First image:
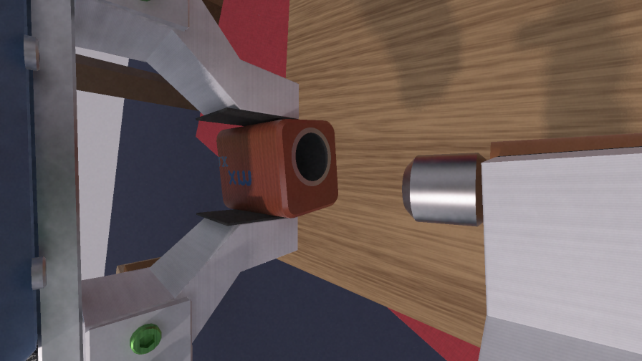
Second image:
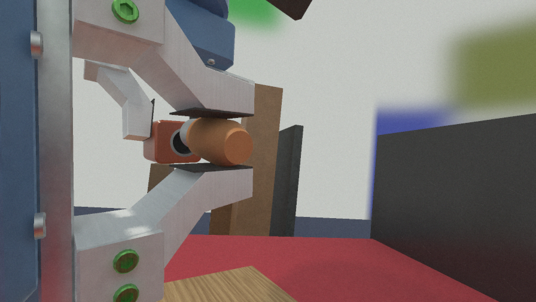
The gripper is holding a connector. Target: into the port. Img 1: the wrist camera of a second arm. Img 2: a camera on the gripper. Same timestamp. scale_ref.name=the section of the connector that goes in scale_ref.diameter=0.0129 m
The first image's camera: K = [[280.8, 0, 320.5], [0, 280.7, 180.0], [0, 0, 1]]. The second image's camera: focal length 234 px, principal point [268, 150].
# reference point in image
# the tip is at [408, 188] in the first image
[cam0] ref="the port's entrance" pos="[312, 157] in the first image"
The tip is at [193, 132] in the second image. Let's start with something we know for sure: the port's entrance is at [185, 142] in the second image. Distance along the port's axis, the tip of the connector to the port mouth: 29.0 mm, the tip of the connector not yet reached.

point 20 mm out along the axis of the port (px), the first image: [377, 154]
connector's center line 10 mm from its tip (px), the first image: [465, 189]
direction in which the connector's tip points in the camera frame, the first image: [-0.84, 0.00, 0.54]
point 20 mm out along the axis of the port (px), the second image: [199, 142]
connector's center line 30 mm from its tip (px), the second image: [226, 143]
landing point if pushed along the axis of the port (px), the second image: [172, 133]
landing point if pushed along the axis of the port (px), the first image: [303, 183]
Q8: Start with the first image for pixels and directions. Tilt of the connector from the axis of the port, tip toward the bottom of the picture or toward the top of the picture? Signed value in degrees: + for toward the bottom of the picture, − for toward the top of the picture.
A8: +0.9
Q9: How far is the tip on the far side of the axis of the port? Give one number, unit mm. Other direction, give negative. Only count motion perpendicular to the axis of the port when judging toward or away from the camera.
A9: -3.7
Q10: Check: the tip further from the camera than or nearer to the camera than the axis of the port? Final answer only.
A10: nearer
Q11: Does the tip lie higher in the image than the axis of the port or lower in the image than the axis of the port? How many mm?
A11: lower, 7.2 mm
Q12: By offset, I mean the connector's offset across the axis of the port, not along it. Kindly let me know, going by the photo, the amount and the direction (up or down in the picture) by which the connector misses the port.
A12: Down, 7.2 mm
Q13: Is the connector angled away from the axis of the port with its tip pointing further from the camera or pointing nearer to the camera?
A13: nearer
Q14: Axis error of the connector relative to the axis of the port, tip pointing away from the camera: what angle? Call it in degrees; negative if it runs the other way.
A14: -7.6
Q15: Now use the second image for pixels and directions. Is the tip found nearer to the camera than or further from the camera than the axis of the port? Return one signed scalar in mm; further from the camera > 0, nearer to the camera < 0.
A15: -6.7
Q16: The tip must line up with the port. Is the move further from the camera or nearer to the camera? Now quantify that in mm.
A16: further, 6.7 mm
